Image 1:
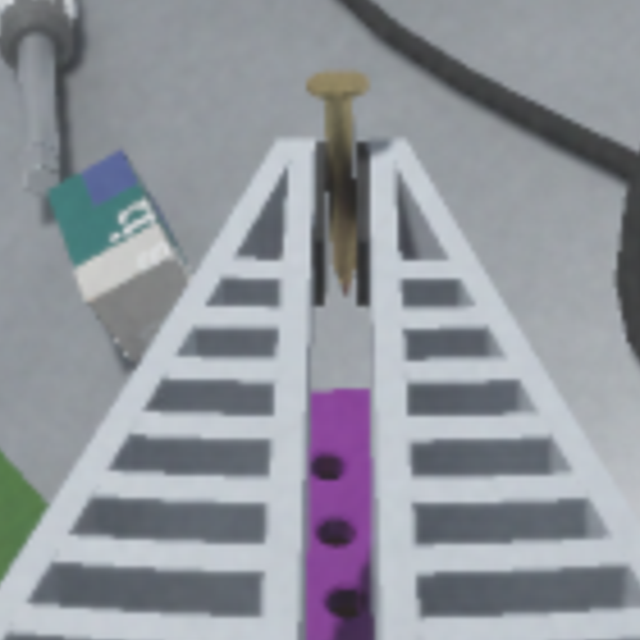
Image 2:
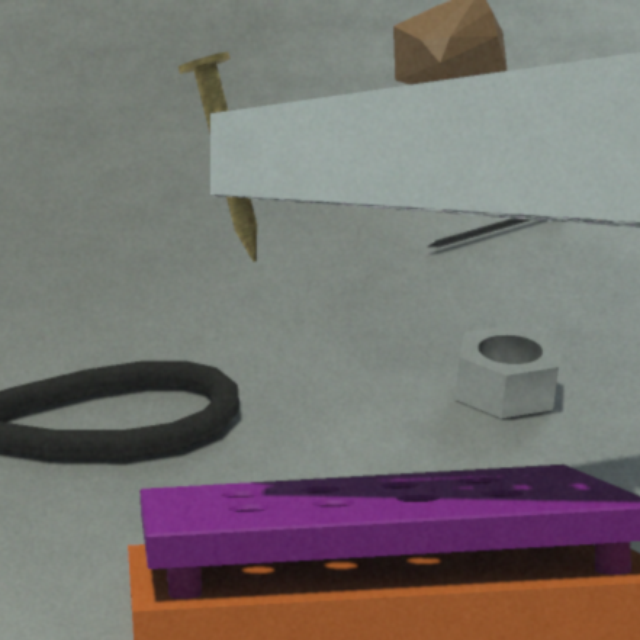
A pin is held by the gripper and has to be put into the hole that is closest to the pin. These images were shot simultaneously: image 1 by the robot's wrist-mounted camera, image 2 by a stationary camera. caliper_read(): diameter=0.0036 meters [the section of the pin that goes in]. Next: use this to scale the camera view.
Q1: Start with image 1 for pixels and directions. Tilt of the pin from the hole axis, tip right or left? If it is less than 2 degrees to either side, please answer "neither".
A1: Right

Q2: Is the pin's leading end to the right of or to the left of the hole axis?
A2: Right

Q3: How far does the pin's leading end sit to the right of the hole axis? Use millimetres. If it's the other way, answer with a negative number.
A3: +1

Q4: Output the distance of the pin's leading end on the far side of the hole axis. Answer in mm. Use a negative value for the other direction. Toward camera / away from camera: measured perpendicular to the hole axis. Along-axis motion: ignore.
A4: -3

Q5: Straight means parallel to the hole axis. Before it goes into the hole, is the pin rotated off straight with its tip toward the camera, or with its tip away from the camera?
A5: It's rotated with its tip toward the camera.

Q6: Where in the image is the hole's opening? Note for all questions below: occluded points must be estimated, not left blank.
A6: (328, 465)

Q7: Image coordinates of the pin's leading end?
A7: (346, 295)

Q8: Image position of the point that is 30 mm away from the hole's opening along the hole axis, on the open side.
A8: (334, 326)

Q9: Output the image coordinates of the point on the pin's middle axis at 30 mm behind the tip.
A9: (338, 91)

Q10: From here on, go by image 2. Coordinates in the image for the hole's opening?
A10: (249, 508)

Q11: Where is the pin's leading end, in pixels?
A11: (254, 261)

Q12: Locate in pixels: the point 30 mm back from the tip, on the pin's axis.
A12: (205, 68)

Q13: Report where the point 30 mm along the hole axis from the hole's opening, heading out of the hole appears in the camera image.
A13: (240, 317)

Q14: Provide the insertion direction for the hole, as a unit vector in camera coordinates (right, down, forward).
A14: [0.06, 0.99, 0.12]

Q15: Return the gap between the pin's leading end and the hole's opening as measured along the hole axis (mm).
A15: 38 mm

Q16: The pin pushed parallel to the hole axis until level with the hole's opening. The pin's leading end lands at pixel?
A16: (266, 506)

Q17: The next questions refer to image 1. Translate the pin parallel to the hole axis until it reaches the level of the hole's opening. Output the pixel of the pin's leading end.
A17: (336, 477)

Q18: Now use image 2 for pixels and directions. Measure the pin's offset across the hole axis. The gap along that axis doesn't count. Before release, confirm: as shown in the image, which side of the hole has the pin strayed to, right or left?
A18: Right
